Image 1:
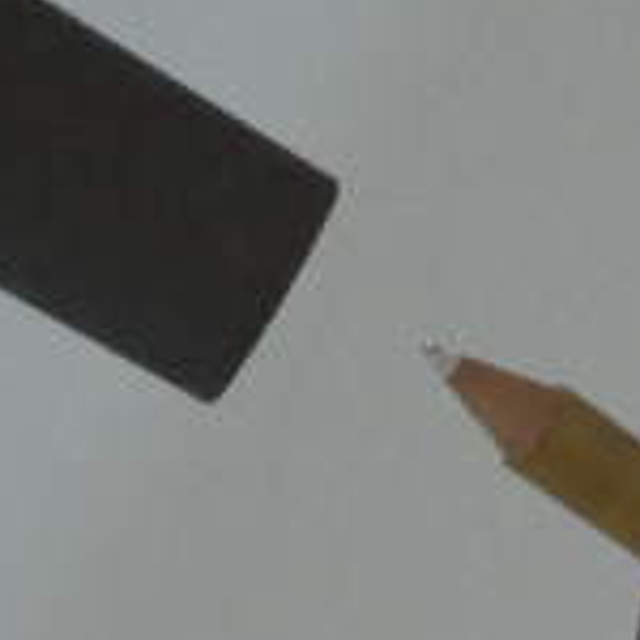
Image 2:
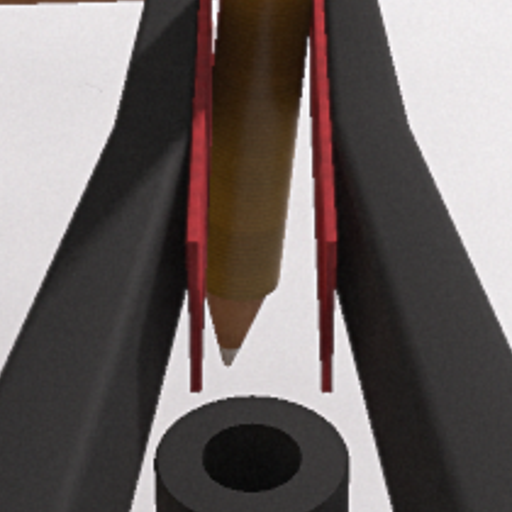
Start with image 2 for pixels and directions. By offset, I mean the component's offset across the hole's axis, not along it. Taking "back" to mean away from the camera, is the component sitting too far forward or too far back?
too far back
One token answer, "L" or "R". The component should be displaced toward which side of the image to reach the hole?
R
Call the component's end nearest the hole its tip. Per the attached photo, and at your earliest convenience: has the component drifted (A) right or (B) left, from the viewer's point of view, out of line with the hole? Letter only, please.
B
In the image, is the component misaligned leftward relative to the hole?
Yes
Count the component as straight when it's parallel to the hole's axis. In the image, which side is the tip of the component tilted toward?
Left
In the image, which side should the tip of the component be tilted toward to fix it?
Right
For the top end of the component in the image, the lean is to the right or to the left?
right
